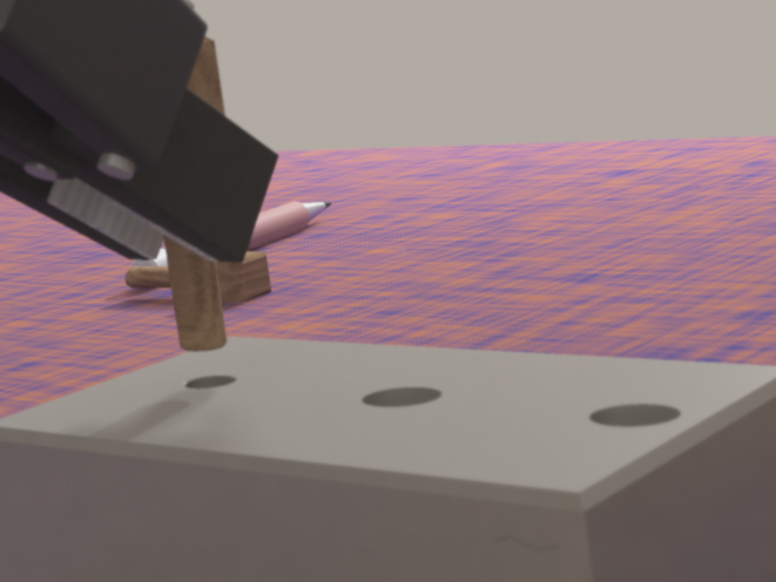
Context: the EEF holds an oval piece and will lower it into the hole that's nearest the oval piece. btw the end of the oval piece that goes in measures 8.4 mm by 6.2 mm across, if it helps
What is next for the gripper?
It's lined up and straight, so guide it straight in.
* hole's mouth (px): x=209, y=381
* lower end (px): x=204, y=347
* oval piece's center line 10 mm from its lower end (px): x=194, y=284
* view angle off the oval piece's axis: 78°
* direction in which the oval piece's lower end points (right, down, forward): [0.12, 0.98, 0.12]
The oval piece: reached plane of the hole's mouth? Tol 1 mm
no
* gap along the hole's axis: 6 mm
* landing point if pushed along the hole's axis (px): x=209, y=382
